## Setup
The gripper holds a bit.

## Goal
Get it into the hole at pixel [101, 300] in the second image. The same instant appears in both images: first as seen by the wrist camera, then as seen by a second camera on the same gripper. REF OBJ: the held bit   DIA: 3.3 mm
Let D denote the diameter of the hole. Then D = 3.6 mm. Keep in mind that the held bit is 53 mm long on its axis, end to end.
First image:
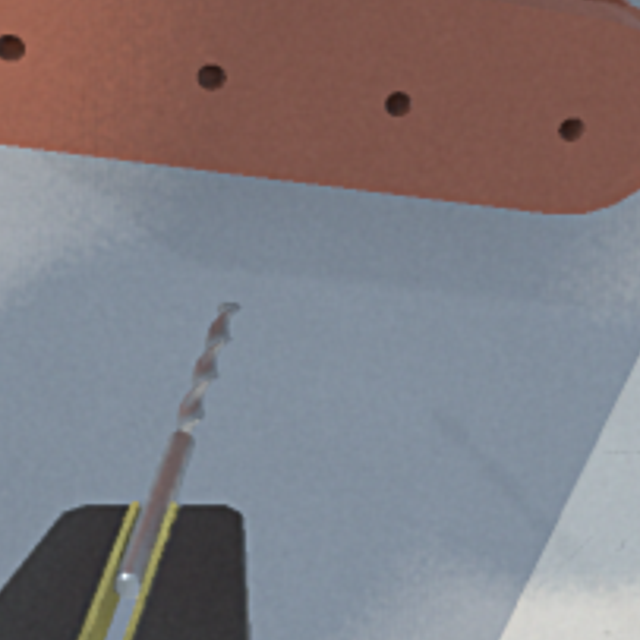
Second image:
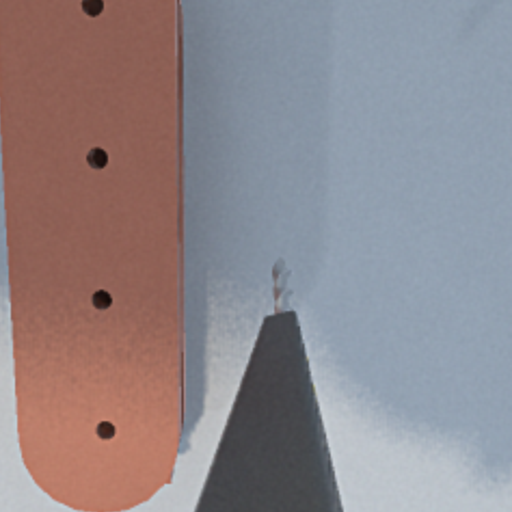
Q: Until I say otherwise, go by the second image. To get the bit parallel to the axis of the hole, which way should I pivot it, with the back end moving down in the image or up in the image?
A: Up

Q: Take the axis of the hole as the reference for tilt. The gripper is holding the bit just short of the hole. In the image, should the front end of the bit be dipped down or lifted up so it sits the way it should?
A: down

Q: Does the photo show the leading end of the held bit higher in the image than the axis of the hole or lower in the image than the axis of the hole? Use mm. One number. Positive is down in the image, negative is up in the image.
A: -6.3

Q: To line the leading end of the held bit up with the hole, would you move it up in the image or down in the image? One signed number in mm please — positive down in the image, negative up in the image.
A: 6.3

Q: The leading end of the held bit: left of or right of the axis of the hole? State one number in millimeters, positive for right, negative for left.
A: 31.1
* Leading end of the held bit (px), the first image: [229, 307]
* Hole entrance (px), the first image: [211, 77]
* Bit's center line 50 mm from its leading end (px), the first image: [136, 566]
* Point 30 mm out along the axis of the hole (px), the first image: [213, 195]
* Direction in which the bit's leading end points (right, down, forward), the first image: [0.02, -0.46, 0.89]
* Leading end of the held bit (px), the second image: [281, 266]
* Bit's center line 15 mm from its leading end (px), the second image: [284, 299]
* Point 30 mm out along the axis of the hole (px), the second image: [69, 336]
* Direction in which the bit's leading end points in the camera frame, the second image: [0.00, -0.46, 0.89]
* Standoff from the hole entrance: 4.1 mm
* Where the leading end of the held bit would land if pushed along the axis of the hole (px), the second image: [280, 263]
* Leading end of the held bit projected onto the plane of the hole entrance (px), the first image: [229, 290]
